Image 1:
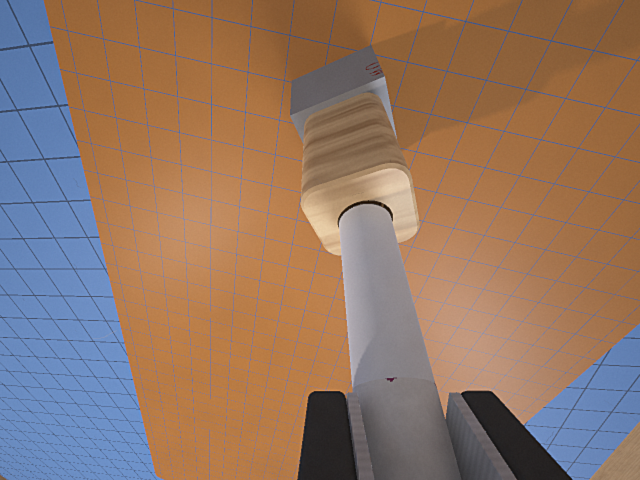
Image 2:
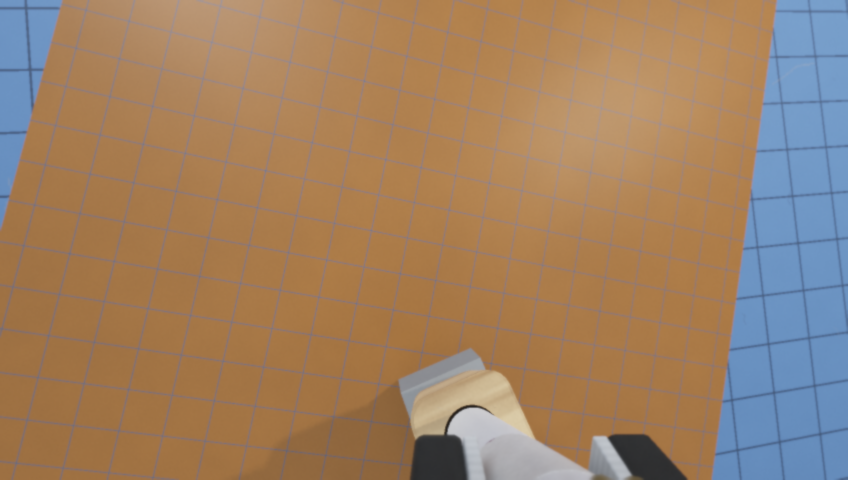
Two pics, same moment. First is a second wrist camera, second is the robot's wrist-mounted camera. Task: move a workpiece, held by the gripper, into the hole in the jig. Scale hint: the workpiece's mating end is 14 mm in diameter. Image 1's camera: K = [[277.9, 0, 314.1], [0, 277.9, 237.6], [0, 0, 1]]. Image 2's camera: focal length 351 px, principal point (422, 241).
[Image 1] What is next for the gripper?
It's lined up and straight, so push it straight in.
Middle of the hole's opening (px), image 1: (365, 221)
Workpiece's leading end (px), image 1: (364, 221)
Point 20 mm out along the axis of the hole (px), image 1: (376, 284)
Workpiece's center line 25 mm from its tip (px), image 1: (378, 304)
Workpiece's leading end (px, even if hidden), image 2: (474, 437)
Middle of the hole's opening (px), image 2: (473, 437)
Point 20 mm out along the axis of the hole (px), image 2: (487, 454)
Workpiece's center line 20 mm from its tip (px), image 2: (489, 455)
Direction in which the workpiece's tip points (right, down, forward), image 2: [-0.01, 0.35, 0.94]
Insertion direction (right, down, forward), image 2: [-0.01, 0.35, 0.94]
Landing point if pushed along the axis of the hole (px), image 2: (474, 437)
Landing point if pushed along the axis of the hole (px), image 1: (364, 220)
